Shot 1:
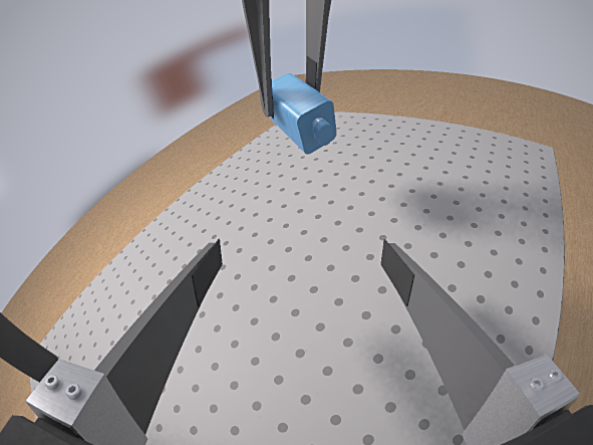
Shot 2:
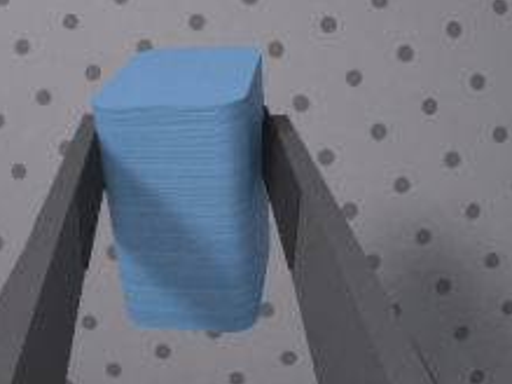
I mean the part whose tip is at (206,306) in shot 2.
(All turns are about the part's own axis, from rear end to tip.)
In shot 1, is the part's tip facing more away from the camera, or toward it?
toward
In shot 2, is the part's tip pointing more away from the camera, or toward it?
away
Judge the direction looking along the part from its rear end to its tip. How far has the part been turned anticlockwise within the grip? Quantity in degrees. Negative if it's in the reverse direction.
-13
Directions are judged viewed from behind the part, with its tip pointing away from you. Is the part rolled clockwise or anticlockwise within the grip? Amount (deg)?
clockwise, 13°
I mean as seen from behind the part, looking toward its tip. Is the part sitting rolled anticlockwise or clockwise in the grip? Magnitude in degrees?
clockwise, 13°
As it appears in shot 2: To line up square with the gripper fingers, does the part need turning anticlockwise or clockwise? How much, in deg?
anticlockwise, 13°
